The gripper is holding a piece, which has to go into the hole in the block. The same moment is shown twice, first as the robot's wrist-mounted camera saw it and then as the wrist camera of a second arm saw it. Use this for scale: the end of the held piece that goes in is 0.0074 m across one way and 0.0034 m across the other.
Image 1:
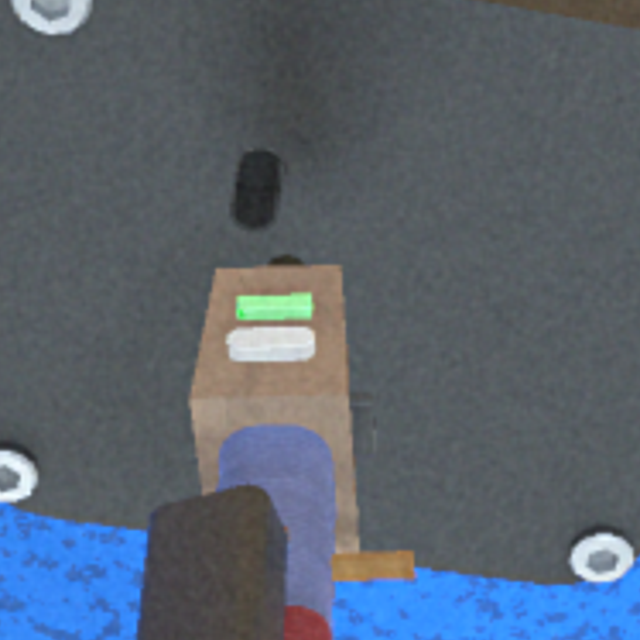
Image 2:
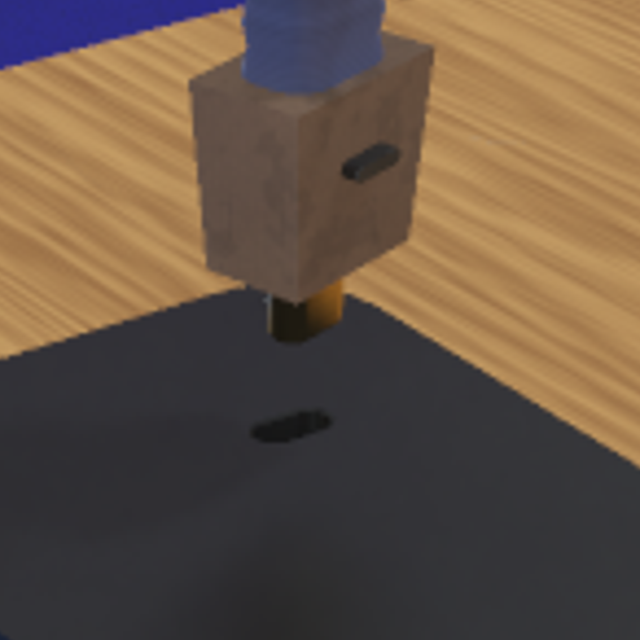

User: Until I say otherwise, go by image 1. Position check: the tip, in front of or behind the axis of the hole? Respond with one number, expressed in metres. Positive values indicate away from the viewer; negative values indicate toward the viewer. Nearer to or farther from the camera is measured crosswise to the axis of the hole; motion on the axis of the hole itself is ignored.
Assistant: +0.0020
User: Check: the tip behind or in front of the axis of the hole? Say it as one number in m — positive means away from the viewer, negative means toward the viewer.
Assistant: +0.0020
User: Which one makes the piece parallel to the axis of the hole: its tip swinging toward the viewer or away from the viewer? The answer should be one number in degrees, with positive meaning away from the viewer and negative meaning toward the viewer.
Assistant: +2
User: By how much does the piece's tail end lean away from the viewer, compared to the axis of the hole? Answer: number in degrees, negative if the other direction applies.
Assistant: +2
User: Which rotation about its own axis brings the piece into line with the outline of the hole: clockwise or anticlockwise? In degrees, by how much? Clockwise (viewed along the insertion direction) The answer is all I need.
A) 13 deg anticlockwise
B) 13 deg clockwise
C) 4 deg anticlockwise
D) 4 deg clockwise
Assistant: B
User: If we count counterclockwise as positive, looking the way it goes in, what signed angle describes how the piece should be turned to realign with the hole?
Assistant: -13°
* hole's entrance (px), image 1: (257, 191)
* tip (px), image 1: (288, 291)
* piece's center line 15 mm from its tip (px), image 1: (282, 412)
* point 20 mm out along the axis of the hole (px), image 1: (250, 332)
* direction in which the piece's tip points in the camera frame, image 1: [-0.02, -0.70, 0.71]
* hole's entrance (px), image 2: (292, 425)
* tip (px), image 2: (306, 326)
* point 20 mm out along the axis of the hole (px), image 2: (305, 213)
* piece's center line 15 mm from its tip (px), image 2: (310, 161)
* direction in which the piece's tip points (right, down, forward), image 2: [0.05, 0.84, 0.55]
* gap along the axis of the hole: 0.0113 m
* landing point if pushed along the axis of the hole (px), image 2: (298, 445)
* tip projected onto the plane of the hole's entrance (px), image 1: (290, 213)
